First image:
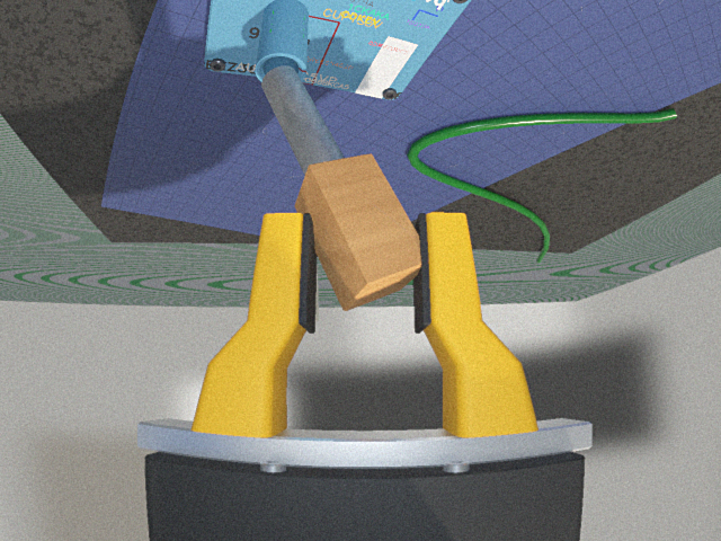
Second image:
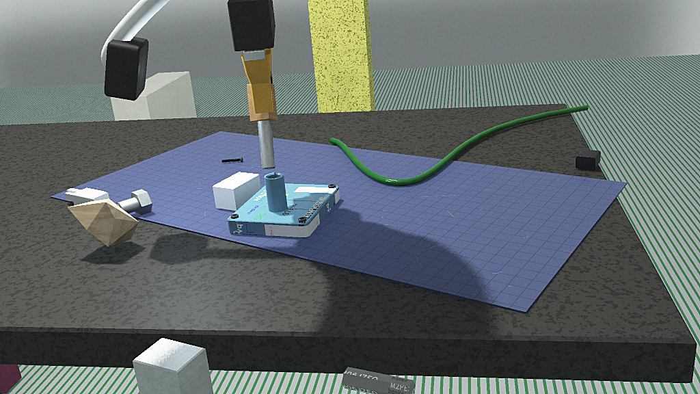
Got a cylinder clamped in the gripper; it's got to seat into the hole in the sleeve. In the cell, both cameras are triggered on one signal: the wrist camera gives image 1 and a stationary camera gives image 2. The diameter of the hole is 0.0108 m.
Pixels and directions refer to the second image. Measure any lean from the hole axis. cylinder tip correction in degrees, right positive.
2
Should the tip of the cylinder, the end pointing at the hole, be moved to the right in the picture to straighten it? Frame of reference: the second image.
Yes
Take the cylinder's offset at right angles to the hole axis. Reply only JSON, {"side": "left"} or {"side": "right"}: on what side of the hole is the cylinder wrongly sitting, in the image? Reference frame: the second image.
{"side": "left"}
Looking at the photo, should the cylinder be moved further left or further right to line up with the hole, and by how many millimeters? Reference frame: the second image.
Further right, 3.3 mm
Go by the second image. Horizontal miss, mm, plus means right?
-3.3 mm
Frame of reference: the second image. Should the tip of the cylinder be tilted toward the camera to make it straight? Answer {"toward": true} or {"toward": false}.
{"toward": false}
